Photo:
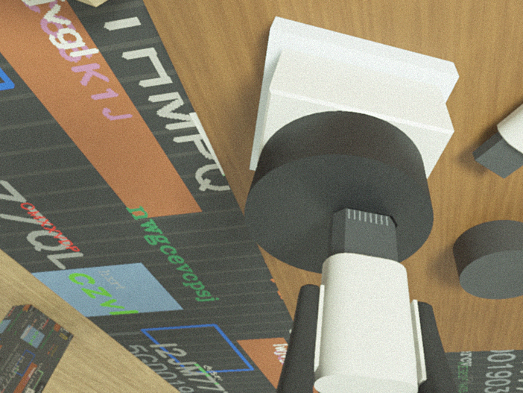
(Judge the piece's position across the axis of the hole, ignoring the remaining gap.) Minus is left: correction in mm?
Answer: 0.9 mm
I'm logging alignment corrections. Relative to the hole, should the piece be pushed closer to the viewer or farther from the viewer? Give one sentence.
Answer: It should be pushed farther from the viewer.
